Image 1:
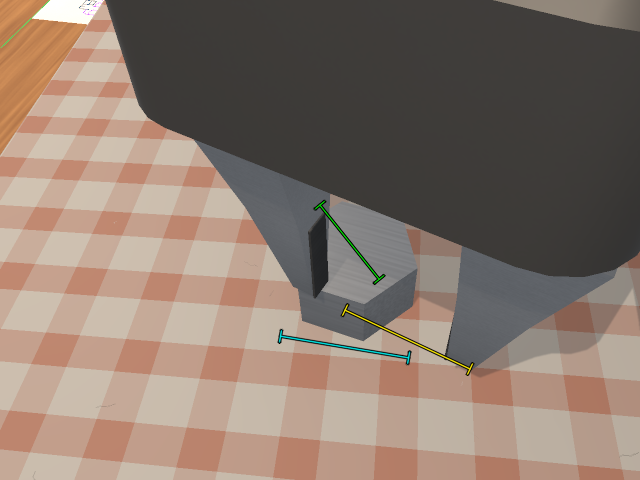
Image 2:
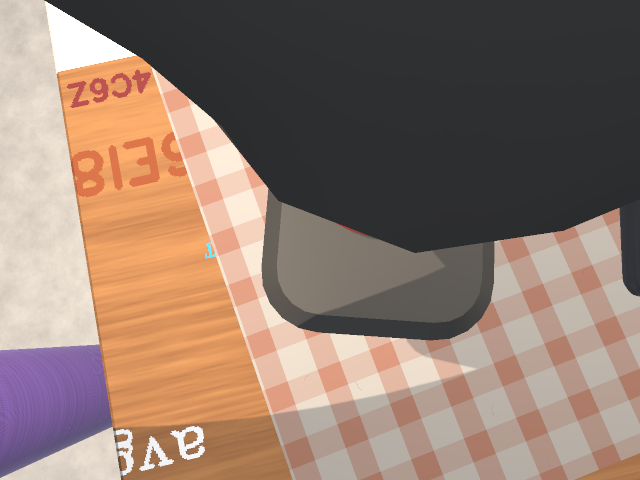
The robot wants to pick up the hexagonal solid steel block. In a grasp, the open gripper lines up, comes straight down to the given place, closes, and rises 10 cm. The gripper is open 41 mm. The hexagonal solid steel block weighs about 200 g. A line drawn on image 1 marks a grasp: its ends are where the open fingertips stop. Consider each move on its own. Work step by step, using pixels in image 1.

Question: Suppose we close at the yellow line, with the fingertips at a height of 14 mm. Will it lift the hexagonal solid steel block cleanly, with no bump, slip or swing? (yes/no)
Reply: Open fingertips: [345, 310] and [470, 369]
Way in: a finger hits the hexagonal solid steel block at [343, 298].
Answer: no

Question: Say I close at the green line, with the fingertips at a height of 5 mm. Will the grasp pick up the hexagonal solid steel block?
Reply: Open fingertips: [319, 205] and [379, 279]
Way in: a finger hits the hexagonal solid steel block at [391, 244].
Answer: No
